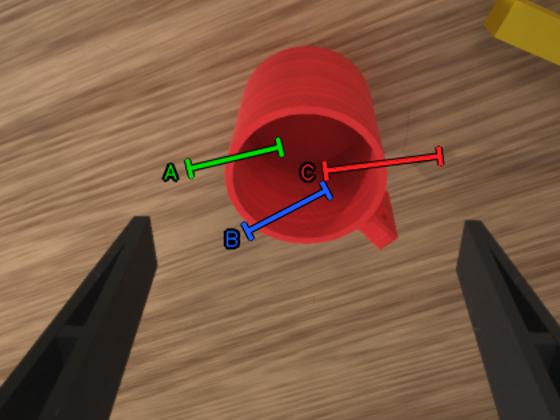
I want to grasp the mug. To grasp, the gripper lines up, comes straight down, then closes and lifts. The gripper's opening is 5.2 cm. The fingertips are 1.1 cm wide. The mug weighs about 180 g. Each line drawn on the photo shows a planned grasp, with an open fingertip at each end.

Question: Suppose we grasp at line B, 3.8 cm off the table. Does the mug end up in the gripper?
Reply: No.
